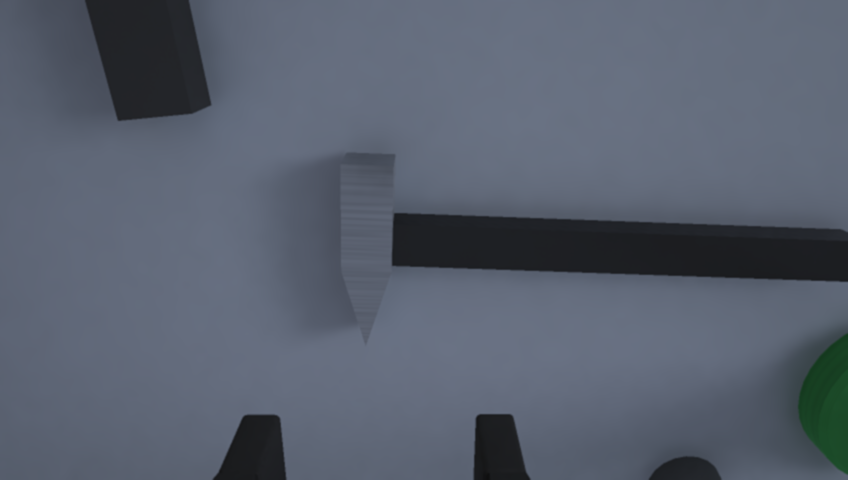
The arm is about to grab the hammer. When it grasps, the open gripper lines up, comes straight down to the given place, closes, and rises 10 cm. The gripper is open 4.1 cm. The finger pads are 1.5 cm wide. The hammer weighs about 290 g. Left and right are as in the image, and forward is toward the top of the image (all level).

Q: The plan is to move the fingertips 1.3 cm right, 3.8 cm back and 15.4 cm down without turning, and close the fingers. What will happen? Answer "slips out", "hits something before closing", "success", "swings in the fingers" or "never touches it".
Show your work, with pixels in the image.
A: Open fingertips: [386, 295] and [472, 294]
Their height above the table: 0.4 cm
Way in: a finger hits the hammer at [382, 295].
Answer: hits something before closing

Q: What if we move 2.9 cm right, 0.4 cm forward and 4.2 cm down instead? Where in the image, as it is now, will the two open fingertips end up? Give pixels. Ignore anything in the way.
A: [418, 331] and [565, 331]
